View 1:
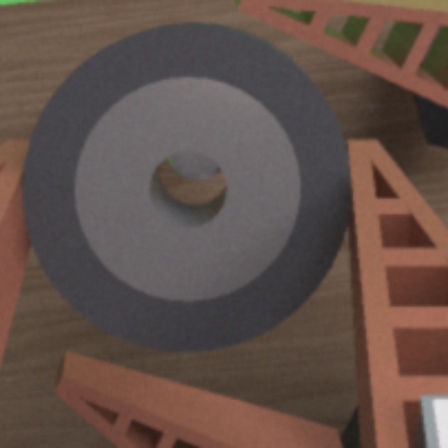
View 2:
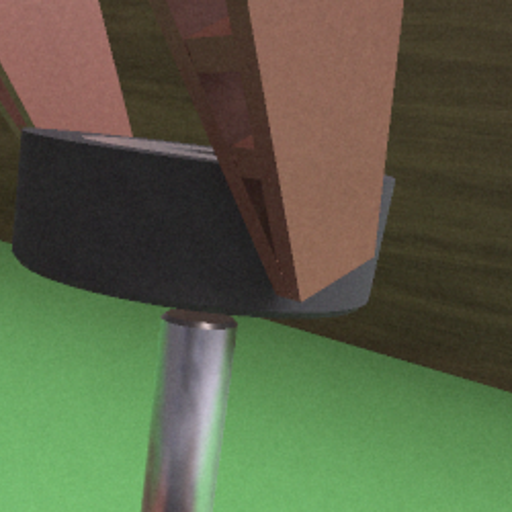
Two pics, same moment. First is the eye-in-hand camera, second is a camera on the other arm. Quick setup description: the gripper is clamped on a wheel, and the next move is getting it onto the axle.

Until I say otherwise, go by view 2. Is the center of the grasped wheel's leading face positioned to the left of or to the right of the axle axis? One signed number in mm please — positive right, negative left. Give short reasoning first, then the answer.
Leading end at x=187, y=277, axle at x=199, y=315
Gap along the axis ≈ 4.3 mm
Pushed straight on, it lands at x=183, y=315
Its miss has a component of 16.3 px left
Scale that way ≈ 8.8 px/mm
Offset = 16.3 / 8.8 = 1.9 mm
Answer: -1.9

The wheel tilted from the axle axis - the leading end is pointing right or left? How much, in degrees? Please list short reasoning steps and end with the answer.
Leading end at x=187, y=277
10 mm back along its center line: x=202, y=184
If it were straight, that would be at x=198, y=183
The difference has a component of 3.6 px right
At about 9.29 px/mm, that's 3.6 / 9.29 = 0.4 mm
Its tail end leans asin(0.4 / 10) = 2° that way, so its leading end points left
Answer: 2° left

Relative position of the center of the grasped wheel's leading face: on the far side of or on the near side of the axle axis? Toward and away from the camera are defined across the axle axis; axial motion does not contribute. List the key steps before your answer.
Leading end at x=187, y=277, axle at x=199, y=315
Gap along the axis ≈ 4.3 mm
Pushed straight on, it lands at x=183, y=315
Its miss has a component of 1.7 px to the near side
Scale that way ≈ 1.73 px/mm
Offset = 1.7 / 1.73 = 1.0 mm
Answer: Near side

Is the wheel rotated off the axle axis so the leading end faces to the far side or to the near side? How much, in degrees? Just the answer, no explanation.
0°

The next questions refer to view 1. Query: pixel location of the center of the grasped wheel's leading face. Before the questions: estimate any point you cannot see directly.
x=194, y=169

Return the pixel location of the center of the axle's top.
x=197, y=148

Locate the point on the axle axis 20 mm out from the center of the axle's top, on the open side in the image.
x=185, y=180

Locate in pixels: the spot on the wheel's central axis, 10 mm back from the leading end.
x=189, y=184

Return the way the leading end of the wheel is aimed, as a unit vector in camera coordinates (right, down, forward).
[-0.04, -0.03, 1.00]

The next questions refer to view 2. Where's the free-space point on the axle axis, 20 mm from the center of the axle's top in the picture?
x=222, y=129

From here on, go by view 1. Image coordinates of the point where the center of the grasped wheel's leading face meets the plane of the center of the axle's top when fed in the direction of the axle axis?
x=196, y=163

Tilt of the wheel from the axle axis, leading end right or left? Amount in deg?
1° left

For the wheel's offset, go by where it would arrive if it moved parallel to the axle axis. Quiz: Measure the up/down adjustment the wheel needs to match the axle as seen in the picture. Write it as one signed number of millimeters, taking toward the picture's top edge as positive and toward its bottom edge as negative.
+2.1 mm

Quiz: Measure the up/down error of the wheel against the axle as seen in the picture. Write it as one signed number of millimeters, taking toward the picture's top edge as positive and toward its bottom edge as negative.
-2.1 mm
